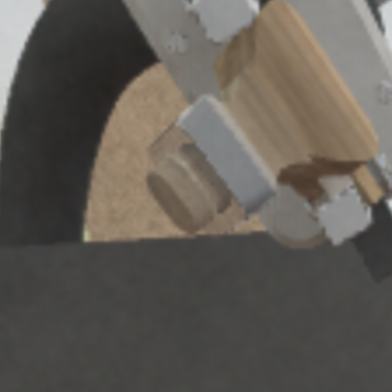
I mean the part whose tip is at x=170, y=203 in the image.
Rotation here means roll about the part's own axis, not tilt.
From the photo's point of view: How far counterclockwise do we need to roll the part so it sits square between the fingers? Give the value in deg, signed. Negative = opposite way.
-9

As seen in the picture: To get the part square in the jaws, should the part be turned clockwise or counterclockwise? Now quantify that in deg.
clockwise, 9°
